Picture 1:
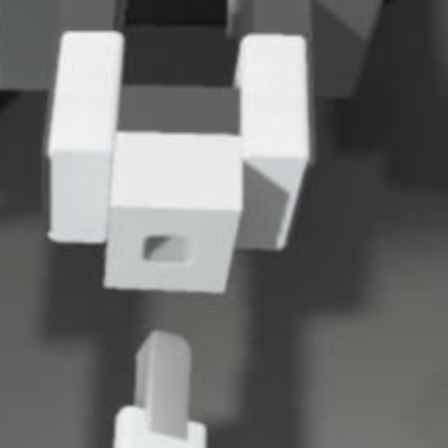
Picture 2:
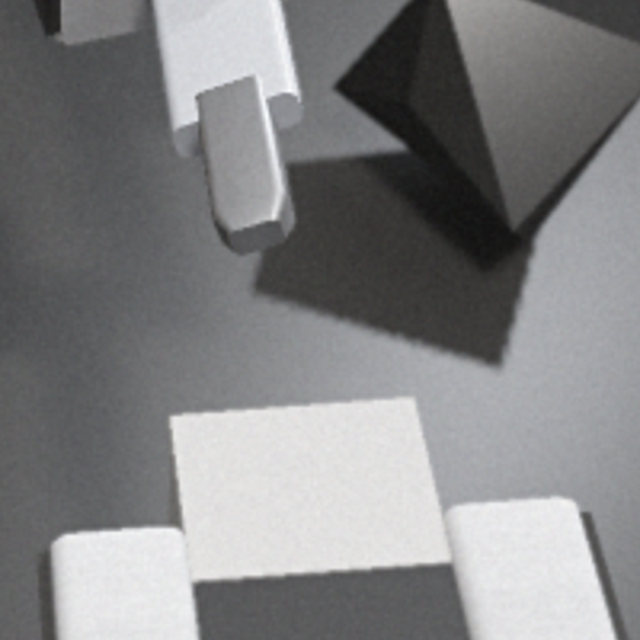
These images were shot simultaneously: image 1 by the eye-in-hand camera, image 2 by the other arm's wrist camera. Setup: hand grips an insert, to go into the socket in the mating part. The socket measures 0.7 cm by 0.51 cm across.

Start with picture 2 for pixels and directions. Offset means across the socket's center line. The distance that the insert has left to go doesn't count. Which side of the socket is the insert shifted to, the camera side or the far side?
The camera side, 4.4 mm.

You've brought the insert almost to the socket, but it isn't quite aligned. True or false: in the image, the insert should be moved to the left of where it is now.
True
